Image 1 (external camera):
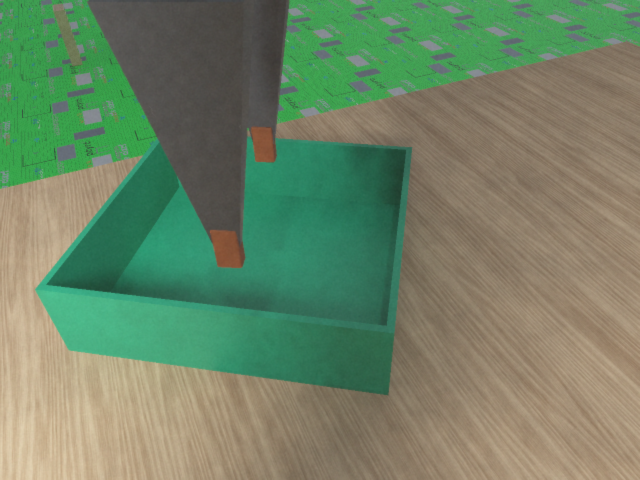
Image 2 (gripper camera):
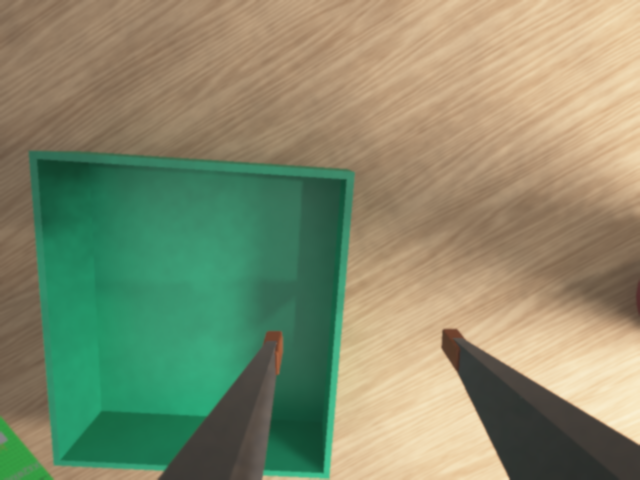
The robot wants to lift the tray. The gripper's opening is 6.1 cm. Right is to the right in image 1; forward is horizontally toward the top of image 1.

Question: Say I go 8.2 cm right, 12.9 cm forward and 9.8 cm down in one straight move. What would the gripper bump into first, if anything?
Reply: The tray
